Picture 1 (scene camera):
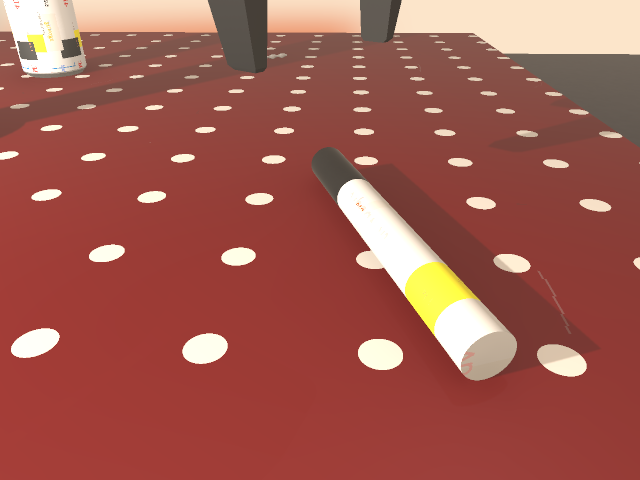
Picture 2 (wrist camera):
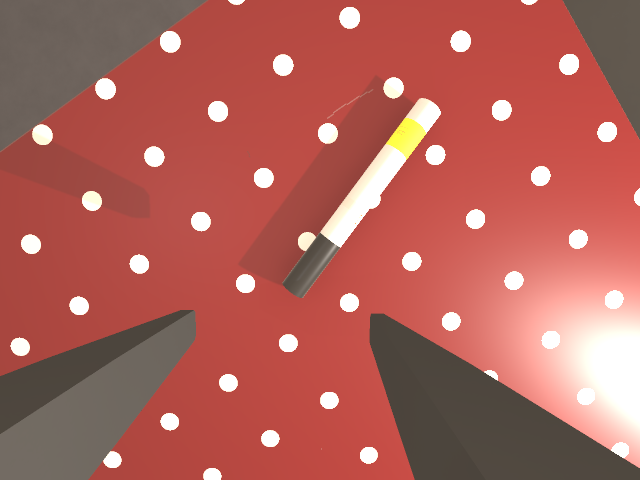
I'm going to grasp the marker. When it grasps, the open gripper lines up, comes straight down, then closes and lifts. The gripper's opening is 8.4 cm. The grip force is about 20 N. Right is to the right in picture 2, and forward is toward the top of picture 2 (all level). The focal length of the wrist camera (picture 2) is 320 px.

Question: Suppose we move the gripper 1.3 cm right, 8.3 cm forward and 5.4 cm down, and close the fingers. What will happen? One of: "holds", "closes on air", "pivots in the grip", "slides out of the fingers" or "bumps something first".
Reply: bumps something first

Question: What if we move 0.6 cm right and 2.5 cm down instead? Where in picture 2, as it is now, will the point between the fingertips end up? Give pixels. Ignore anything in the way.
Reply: (298, 309)

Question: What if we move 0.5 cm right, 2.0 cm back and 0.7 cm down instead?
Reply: (293, 357)

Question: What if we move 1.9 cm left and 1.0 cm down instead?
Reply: (247, 318)

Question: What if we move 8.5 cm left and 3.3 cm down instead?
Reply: (142, 305)

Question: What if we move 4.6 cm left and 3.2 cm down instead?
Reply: (209, 305)

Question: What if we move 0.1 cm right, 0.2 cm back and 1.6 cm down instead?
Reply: (288, 318)

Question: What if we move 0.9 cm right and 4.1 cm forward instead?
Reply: (302, 240)

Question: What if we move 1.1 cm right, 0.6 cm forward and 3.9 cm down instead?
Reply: (308, 291)
